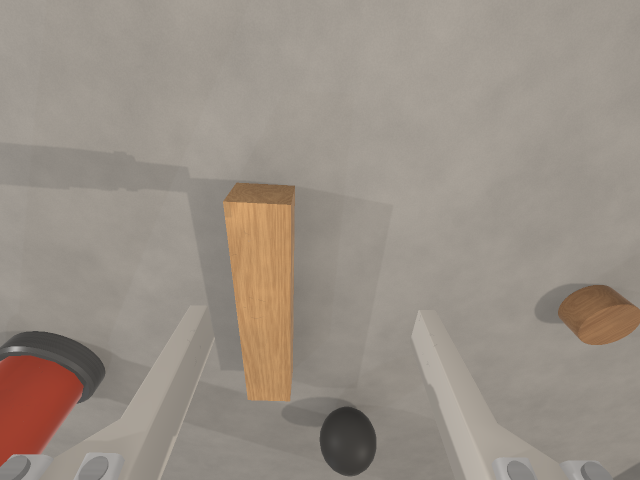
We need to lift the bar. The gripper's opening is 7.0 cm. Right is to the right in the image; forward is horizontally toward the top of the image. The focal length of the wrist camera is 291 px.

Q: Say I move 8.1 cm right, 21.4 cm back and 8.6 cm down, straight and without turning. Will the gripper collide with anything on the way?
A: No.

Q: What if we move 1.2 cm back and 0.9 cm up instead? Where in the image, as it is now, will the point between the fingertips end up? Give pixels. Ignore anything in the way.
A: (313, 369)

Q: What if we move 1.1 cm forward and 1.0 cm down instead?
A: (313, 281)
